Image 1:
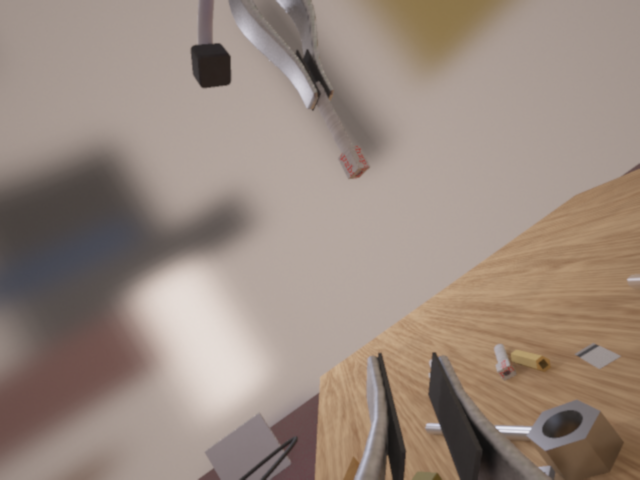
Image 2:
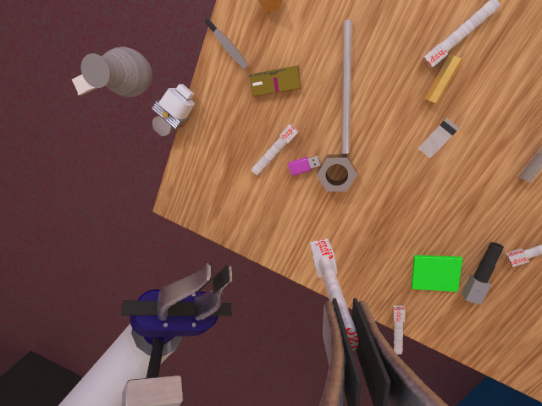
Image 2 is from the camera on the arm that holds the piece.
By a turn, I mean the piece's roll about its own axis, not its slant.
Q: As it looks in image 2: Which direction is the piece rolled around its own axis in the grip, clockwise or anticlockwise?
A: anticlockwise
